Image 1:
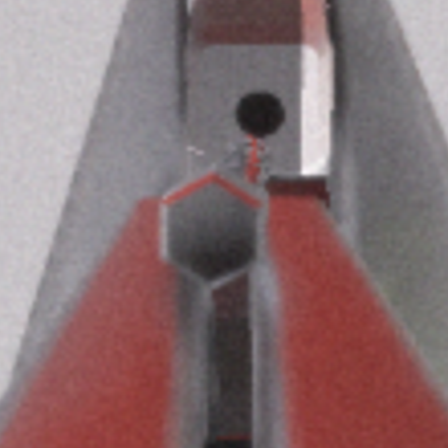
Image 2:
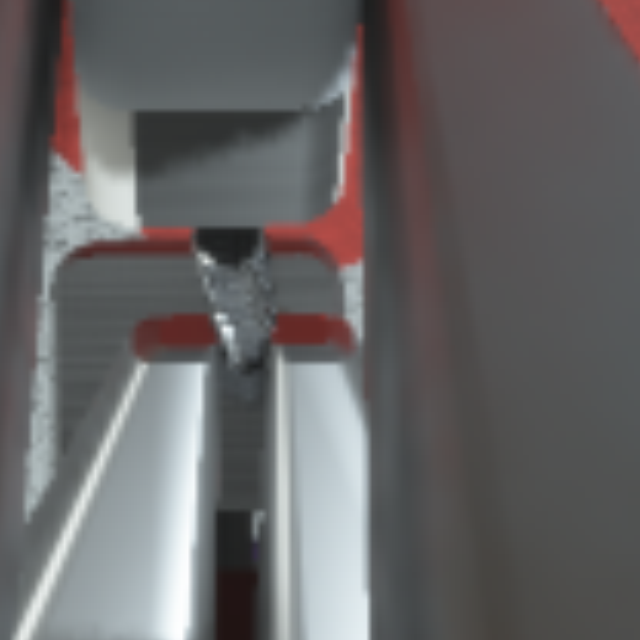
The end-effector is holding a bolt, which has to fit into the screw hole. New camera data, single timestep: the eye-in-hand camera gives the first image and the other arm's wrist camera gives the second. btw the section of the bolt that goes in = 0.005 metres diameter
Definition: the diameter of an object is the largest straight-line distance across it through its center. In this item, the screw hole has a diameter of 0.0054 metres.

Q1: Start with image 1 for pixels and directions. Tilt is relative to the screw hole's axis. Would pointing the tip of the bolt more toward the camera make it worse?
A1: No
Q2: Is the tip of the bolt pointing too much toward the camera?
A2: No
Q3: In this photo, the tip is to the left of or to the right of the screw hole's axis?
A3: left
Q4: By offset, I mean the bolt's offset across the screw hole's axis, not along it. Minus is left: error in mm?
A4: -1.1 mm
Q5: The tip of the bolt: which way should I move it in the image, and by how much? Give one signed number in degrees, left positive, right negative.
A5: 4°
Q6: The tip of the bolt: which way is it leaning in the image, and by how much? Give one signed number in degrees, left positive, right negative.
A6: -4°
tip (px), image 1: [248, 160]
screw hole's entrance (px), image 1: [260, 114]
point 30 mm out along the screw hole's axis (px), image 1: [259, 258]
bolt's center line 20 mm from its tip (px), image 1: [229, 198]
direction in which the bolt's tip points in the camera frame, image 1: [0.03, -0.34, 0.94]
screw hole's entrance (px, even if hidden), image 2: [211, 134]
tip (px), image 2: [228, 232]
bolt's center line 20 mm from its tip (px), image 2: [242, 313]
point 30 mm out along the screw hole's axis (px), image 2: [210, 383]
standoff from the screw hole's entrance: 9.8 mm
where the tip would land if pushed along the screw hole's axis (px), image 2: [230, 141]
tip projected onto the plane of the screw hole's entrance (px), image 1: [249, 119]
